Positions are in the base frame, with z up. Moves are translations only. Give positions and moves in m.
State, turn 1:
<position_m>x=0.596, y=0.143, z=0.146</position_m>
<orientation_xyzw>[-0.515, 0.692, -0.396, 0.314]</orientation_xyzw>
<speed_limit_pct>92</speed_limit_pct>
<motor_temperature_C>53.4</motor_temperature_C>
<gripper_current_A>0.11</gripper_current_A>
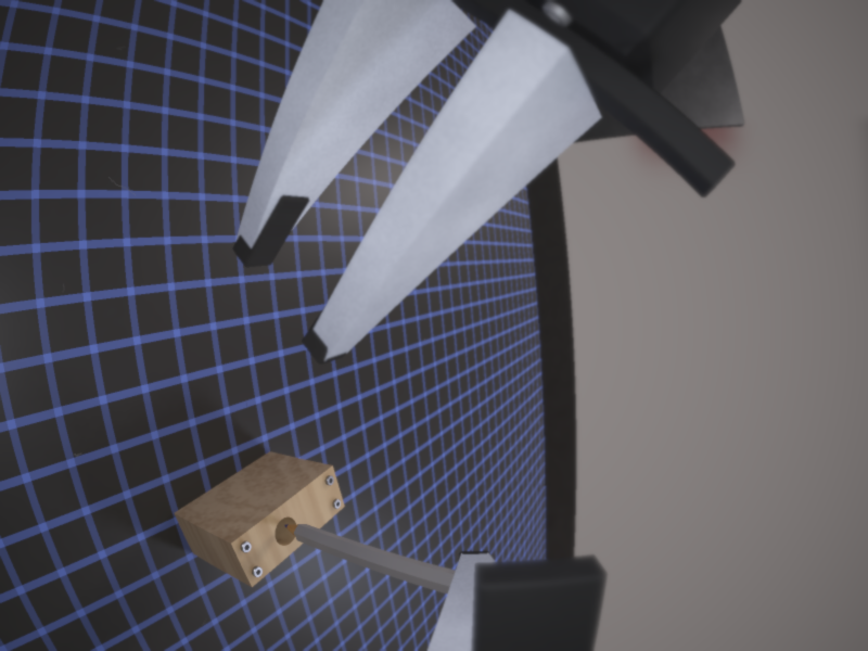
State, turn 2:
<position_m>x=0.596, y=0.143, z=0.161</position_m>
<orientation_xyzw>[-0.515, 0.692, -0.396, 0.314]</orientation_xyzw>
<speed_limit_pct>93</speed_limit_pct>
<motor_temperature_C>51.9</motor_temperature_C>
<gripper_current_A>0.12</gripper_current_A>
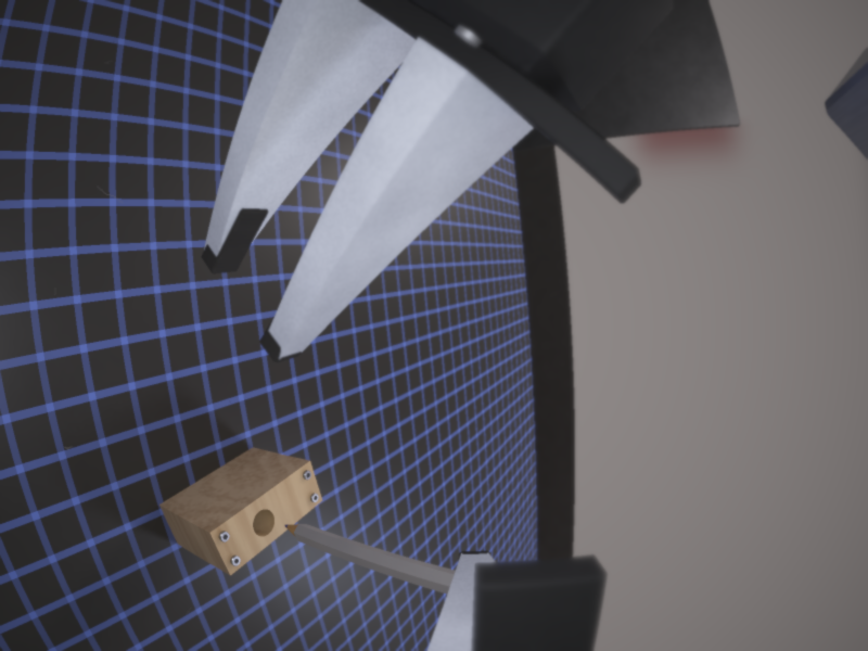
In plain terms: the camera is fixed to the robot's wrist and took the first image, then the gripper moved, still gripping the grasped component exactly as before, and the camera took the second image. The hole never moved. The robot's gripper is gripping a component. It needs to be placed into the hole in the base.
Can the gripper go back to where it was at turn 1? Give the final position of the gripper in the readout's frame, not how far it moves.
x=0.596, y=0.143, z=0.146
